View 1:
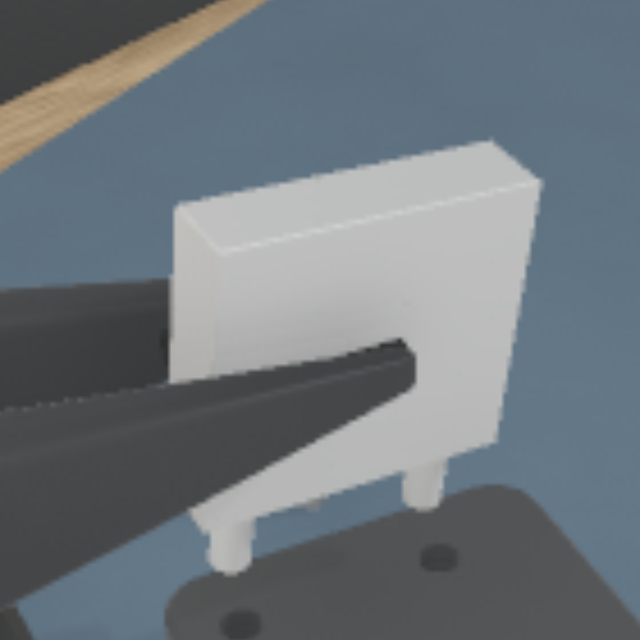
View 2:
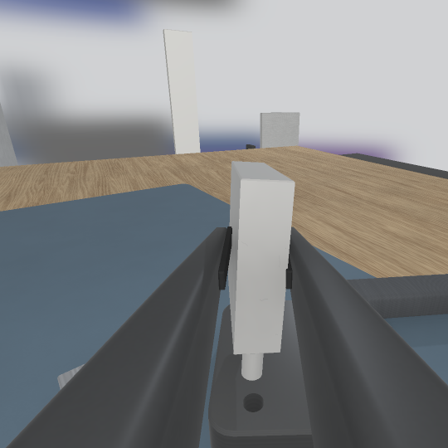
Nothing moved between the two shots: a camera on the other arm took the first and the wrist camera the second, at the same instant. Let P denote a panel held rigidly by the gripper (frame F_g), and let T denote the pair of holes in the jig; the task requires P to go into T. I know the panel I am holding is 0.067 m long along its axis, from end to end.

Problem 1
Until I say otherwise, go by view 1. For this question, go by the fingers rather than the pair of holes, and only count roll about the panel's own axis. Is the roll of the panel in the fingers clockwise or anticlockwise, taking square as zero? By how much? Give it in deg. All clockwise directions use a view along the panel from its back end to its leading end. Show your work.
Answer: Across its leading end, its midline runs from [211, 567] to [436, 494]
Square in the fingers, that would run from [205, 557] to [443, 502]
So it's rolled about 6° anticlockwise
Answer: anticlockwise, 6°
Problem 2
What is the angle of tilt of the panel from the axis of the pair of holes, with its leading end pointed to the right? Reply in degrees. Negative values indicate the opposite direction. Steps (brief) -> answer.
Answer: Leading end at [328, 529]
50 mm back along its center line: [354, 287]
If it were straight, that would be at [315, 284]
The difference has a component of 39.0 px to the right
At about 6.45 px/mm, that's 39.0 / 6.45 = 6.0 mm
Its back end leans asin(6.0 / 50) = 7° that way, so its leading end points to the left
Answer: -7
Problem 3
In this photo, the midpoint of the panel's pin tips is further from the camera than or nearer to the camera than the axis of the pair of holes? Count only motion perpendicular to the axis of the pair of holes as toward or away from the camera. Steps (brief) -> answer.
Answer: View 1: leading end at [328, 529], pair of holes at [342, 590]
View 2: leading end at [246, 339], pair of holes at [253, 361]
Let g be the gap along the axis, d the offset away from view 1's camera, and s the offset to the right in view 1
s ≈ -2.0 mm
In view 1 it looks 10.6 mm out along the axis: 0.73 g + 0.68 d = 10.6
In view 2 it looks -2.6 mm across the axis (right is positive): -0.92 d + 0.38 s = -2.6
Solving: g = 12.7 mm, d = 2.0 mm
Answer: further
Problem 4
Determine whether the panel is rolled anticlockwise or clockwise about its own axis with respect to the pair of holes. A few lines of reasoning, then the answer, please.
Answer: Across its leading end, its midline runs from [211, 567] to [436, 494]
Matched to the pair of holes, that would run from [205, 558] to [443, 502]
So it's rolled about 6° anticlockwise
Answer: anticlockwise
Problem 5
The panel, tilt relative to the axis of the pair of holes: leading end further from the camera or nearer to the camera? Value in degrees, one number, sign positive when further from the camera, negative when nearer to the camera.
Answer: 1
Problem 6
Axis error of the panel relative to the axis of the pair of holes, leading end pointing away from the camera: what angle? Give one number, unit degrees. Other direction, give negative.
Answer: 1
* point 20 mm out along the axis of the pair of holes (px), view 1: [338, 503]
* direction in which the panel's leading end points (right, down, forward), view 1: [-0.12, 0.81, 0.57]
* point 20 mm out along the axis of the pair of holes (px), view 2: [253, 322]
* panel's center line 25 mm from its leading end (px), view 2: [249, 281]
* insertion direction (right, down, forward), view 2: [-0.01, 0.93, 0.37]
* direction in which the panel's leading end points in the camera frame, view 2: [-0.06, 0.96, 0.27]
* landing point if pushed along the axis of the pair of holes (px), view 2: [247, 363]
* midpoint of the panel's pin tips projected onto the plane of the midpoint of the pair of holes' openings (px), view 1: [331, 583]
